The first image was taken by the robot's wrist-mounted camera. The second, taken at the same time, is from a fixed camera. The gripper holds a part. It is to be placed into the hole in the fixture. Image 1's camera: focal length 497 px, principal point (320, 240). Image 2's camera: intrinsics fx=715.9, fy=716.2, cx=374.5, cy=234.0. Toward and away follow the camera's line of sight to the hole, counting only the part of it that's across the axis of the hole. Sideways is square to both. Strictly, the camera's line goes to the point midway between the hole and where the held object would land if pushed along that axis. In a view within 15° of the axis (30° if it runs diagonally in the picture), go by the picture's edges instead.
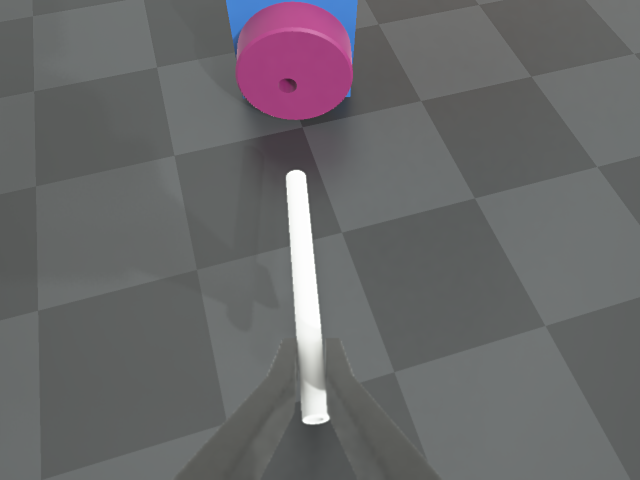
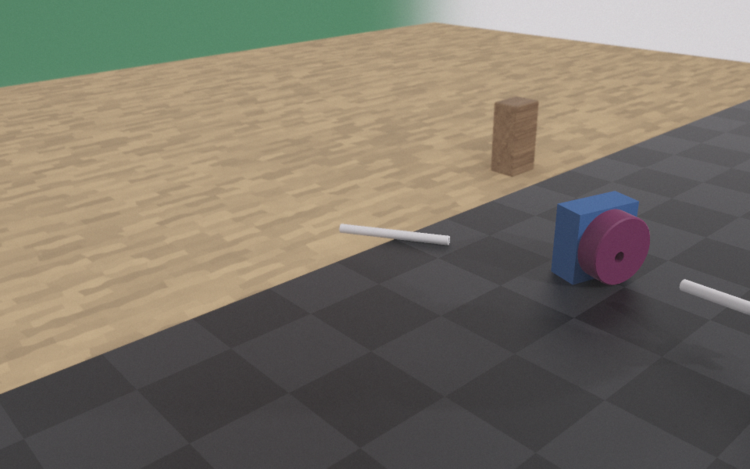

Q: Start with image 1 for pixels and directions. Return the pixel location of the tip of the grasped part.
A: (295, 177)

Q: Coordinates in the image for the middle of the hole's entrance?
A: (287, 85)

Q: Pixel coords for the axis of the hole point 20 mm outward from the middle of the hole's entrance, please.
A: (287, 122)

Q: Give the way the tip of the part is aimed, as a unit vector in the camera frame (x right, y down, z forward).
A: [-0.09, -0.80, 0.59]

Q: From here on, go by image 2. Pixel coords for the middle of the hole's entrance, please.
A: (619, 257)

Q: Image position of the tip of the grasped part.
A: (683, 285)

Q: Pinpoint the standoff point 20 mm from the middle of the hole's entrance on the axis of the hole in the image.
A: (643, 270)

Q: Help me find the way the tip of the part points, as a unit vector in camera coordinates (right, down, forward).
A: [-0.50, -0.24, 0.83]

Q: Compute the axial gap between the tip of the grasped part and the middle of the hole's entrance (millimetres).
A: 48 mm

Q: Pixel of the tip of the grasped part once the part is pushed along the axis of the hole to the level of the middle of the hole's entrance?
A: (623, 253)

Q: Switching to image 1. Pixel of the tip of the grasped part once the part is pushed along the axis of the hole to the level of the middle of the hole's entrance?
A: (295, 82)

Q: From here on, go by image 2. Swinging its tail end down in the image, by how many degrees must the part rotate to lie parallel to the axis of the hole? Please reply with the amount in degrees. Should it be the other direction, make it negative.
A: 7

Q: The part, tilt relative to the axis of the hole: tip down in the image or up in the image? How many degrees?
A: Down, 7°

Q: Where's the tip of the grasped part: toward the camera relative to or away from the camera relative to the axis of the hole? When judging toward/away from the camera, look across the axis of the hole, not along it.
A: Away

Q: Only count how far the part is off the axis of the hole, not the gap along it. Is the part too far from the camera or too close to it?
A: Too far from the camera, by 2 mm.

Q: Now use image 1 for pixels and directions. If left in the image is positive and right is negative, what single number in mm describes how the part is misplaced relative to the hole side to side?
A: -3 mm

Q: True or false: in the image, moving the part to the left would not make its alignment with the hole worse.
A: True
